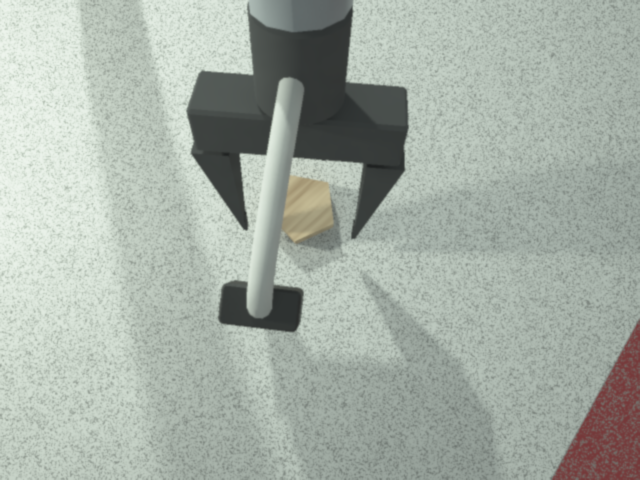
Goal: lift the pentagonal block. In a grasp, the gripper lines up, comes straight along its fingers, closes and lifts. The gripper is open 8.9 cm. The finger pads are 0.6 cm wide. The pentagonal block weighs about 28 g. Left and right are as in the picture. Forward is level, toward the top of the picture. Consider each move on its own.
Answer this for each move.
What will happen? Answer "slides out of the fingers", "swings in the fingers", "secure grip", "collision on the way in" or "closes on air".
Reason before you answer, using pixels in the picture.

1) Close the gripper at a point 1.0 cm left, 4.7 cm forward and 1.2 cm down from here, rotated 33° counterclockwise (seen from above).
Open fingertips: [245, 206] and [332, 160]
Their height above the table: 1.1 cm
Way in: clear.
The fingers overlap it by 1.0 cm from their tips.
They meet a corner or a slope.
That's too steep for friction to hold.
Answer: slides out of the fingers

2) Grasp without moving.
Open fingertips: [248, 228] and [350, 236]
Their height above the table: 2.3 cm
Way in: clear.
Between the pads: nothing. They close 0.3 cm short of it.
Answer: closes on air
